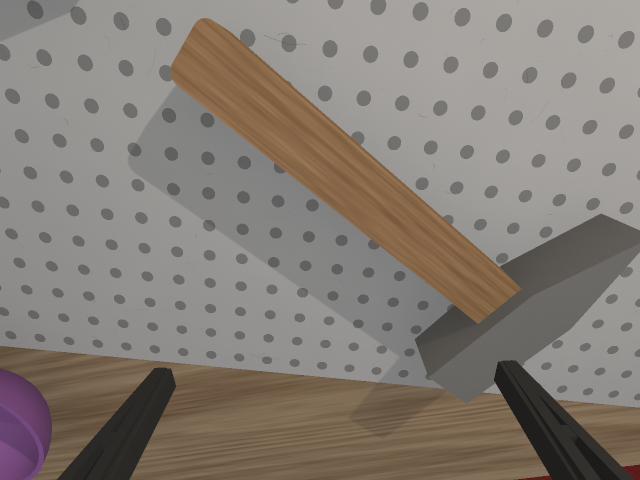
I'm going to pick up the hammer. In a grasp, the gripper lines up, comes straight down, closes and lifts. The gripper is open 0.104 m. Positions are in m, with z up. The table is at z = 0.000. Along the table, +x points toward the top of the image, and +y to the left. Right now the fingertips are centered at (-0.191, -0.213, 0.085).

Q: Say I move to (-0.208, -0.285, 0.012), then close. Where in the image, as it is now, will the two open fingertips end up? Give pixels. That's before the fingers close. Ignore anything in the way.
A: (365, 299) and (560, 294)

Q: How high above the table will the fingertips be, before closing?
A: 0.012 m

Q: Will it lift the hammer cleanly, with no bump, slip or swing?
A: No.

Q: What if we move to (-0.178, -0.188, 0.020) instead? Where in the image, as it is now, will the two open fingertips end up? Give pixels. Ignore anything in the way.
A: (171, 253) and (385, 247)

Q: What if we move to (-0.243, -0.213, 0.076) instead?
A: (204, 453) and (458, 450)
